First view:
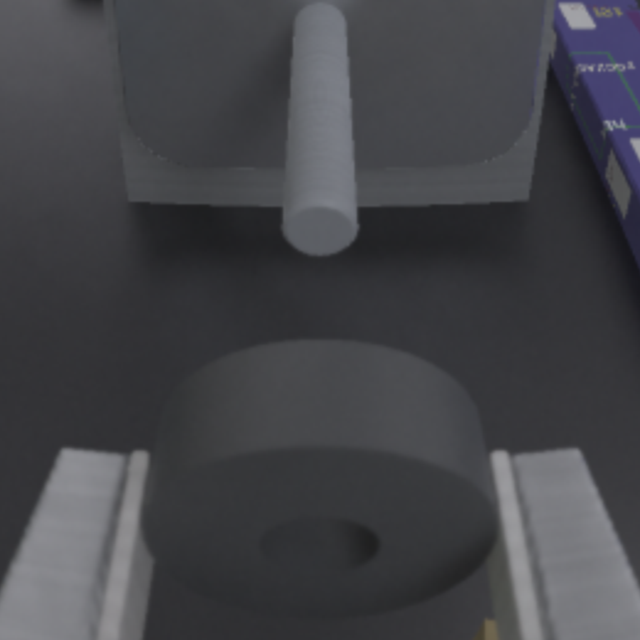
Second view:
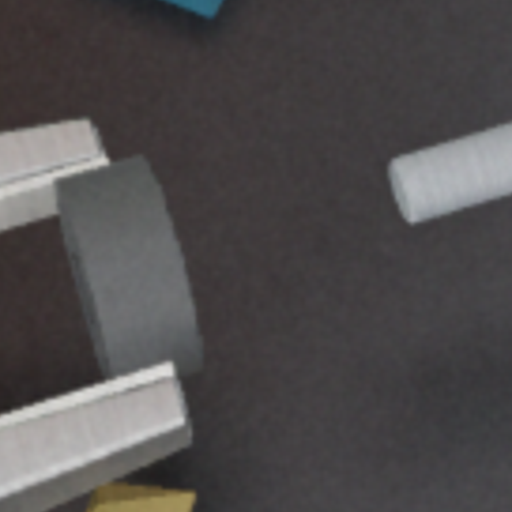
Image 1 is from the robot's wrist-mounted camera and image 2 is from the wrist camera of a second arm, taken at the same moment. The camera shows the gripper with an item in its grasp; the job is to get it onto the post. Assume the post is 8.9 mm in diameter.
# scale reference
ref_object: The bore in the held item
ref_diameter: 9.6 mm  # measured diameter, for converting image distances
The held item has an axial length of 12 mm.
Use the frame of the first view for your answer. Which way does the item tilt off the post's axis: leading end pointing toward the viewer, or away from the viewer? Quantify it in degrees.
Away, 3.2°

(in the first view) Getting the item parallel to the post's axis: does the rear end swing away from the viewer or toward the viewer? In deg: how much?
Away, 3.2°
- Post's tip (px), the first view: [320, 231]
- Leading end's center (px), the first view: [320, 443]
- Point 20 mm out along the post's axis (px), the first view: [320, 356]
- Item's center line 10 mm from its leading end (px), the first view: [319, 531]
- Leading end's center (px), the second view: [171, 262]
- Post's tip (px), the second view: [399, 192]
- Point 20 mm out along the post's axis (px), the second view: [254, 237]
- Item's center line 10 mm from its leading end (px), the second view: [95, 283]
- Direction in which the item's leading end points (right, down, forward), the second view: [0.94, -0.25, 0.23]
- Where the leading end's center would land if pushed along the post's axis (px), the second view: [399, 191]
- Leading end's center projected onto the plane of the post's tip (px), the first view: [320, 229]
